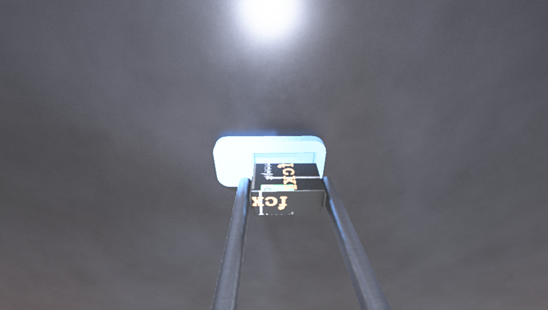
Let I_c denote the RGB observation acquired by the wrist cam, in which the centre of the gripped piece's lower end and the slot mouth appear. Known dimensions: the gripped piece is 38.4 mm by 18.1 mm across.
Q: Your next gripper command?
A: It's lined up and straight, so guide it straight in.

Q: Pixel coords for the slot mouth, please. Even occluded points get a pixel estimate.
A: [284, 166]

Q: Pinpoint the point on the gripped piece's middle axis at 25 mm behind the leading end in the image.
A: [287, 202]

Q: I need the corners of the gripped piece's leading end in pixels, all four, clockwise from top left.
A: [253, 163], [316, 162], [313, 185], [255, 185]

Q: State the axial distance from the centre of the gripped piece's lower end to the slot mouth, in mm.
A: 9.0 mm

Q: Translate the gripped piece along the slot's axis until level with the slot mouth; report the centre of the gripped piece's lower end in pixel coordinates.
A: [283, 166]

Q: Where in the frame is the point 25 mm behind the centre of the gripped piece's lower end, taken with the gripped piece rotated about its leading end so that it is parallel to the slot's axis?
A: [287, 202]
